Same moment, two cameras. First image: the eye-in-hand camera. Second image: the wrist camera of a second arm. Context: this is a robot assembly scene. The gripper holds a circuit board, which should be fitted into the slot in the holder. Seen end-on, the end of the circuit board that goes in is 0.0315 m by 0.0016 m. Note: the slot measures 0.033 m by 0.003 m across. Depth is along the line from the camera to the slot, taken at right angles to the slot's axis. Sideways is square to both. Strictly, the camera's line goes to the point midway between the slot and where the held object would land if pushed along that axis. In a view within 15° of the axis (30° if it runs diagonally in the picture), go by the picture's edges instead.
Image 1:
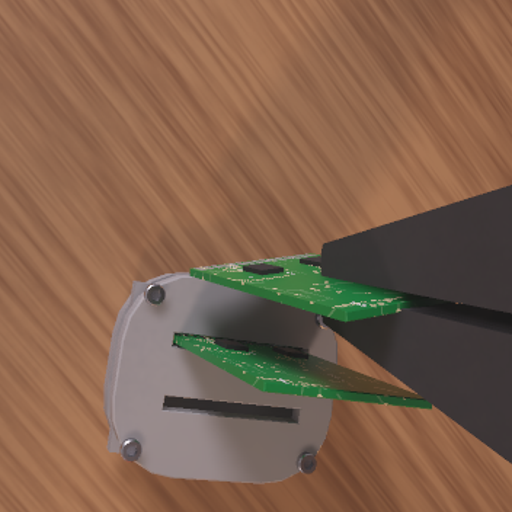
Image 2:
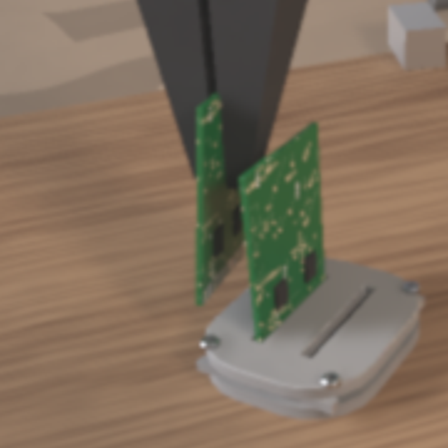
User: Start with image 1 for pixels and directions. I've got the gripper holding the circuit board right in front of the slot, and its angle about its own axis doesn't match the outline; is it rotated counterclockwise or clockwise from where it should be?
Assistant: It's rotated 14° counterclockwise from where it should be.
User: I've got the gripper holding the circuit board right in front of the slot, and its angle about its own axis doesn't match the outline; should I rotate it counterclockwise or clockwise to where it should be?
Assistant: Rotate it 14° clockwise.
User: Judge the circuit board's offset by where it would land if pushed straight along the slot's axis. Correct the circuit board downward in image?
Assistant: Yes
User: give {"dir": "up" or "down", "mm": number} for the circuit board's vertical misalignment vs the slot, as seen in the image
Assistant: {"dir": "up", "mm": 31.1}
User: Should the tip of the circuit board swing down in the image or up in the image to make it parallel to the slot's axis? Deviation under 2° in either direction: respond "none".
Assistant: none
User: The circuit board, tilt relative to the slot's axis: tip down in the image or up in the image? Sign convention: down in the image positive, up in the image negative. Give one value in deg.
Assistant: 0
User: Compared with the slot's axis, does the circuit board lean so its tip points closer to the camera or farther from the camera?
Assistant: Closer
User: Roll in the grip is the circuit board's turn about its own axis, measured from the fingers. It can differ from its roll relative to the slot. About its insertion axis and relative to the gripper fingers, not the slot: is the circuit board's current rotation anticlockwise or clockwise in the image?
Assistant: anticlockwise
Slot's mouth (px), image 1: (234, 409)
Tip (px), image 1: (252, 264)
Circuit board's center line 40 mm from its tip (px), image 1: (385, 293)
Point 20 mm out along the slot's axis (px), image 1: (275, 437)
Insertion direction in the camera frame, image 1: [-0.27, 0.06, 0.96]
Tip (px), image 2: (221, 279)
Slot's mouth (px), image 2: (339, 319)
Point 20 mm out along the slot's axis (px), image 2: (336, 249)
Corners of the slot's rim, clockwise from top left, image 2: (365, 284), (376, 287), (311, 357), (300, 354)
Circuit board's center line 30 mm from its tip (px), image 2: (223, 166)
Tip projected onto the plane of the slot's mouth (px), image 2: (223, 292)
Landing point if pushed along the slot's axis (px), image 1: (245, 263)
